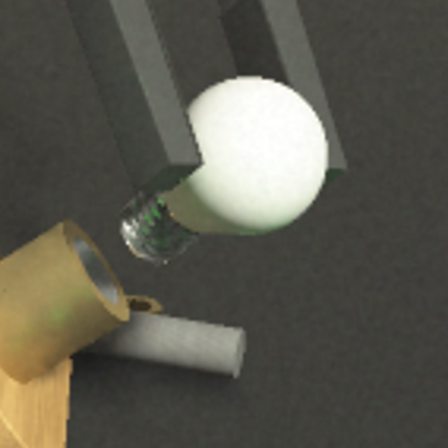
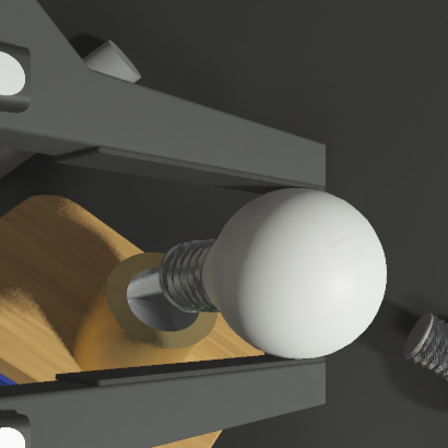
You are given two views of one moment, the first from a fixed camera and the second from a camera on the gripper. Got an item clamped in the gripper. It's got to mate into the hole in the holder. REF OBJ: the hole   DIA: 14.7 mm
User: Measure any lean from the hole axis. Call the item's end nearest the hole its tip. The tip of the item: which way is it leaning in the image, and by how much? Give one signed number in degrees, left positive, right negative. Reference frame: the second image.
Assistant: 26°
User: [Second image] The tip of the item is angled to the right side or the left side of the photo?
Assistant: It is angled to the left side.
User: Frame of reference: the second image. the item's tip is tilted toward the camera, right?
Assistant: no
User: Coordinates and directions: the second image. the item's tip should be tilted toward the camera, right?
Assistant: yes
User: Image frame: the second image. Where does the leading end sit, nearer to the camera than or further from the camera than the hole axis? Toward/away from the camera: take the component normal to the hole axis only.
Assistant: Nearer
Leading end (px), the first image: x=146, y=233
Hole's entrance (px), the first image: x=96, y=270
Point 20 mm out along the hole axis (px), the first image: x=183, y=214
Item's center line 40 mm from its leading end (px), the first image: x=279, y=132
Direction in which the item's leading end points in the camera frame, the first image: [-0.55, 0.44, 0.71]
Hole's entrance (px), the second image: x=164, y=299
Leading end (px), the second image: x=189, y=276
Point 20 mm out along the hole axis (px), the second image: x=204, y=250
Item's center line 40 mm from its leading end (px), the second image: x=339, y=272
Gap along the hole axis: 12.4 mm
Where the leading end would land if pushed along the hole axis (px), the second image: x=166, y=305
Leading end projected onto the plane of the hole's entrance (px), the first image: x=92, y=267
